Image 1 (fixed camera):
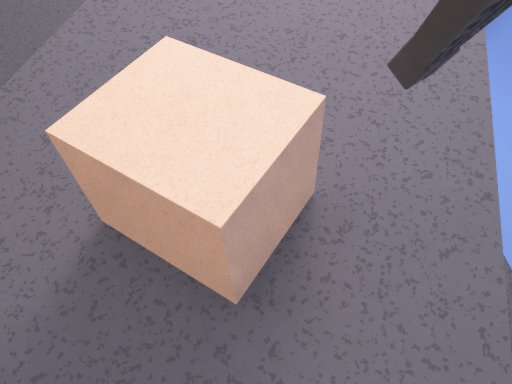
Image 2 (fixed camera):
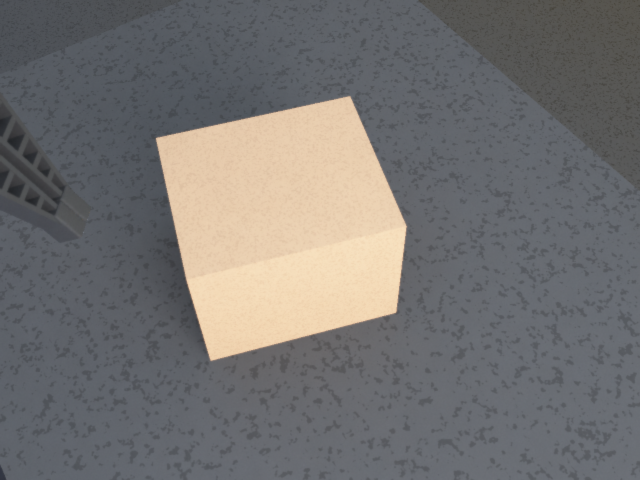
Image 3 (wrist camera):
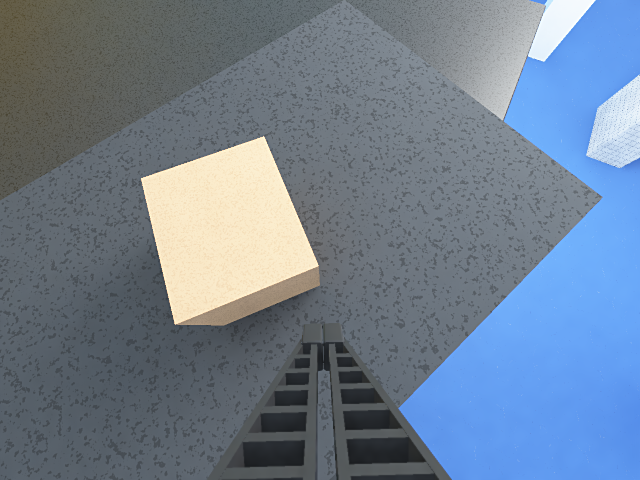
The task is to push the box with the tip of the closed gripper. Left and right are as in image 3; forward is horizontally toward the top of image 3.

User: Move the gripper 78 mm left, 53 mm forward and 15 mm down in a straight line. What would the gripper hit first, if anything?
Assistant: Nothing
